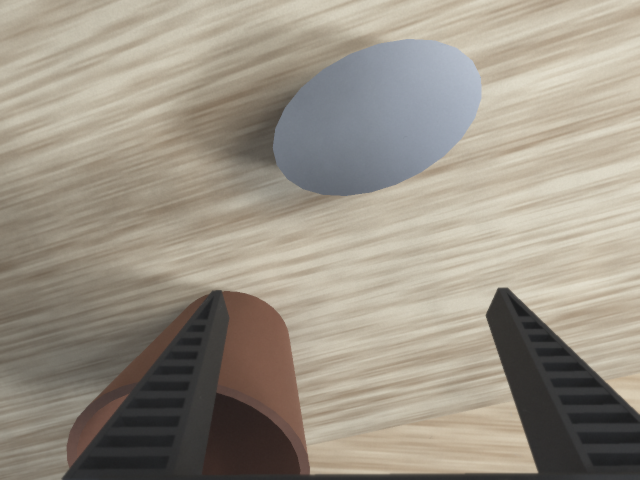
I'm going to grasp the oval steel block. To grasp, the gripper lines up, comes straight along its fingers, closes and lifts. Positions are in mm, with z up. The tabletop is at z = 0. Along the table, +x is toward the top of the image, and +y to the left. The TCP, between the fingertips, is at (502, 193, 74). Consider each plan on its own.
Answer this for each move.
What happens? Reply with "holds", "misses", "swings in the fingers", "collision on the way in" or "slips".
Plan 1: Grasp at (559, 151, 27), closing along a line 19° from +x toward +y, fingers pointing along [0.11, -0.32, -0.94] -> slips
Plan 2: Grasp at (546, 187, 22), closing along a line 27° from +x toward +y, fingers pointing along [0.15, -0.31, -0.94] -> holds
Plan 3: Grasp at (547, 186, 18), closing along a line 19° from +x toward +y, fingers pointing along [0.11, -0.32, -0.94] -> holds
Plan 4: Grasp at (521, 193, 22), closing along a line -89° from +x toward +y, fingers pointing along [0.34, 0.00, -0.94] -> slips
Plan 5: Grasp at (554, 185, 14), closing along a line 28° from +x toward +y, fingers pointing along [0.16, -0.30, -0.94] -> holds
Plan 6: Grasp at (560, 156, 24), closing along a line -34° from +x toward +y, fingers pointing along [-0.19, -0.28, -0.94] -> collision on the way in
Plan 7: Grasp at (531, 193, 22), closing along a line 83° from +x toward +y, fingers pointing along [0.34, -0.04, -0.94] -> slips
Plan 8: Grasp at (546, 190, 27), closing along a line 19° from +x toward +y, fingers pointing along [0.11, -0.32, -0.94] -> holds
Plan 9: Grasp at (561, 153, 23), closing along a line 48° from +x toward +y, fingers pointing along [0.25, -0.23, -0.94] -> slips
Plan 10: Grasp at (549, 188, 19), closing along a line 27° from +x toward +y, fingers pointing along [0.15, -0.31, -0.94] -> holds
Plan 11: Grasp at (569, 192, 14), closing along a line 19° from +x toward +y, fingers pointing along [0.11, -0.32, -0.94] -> collision on the way in
